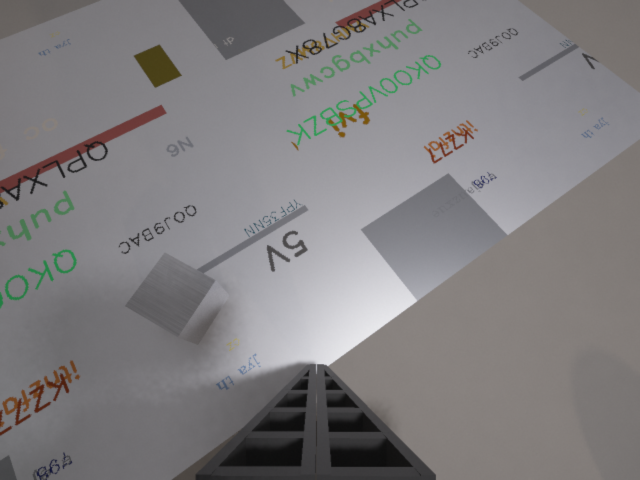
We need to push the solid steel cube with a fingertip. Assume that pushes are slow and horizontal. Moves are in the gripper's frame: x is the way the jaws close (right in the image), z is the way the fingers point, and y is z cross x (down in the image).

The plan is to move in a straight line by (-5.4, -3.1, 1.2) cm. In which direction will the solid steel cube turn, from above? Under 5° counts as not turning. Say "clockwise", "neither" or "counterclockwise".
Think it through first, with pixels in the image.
The push goes from (316, 376) to (198, 298).
In the image, it goes mostly left.
The center of mass is at (181, 300).
The push's line passes above the center of mass.
Pushing left, above the center of mass, turns it counterclockwise.
Answer: counterclockwise

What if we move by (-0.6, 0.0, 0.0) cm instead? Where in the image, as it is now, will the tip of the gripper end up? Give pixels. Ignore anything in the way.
(302, 376)
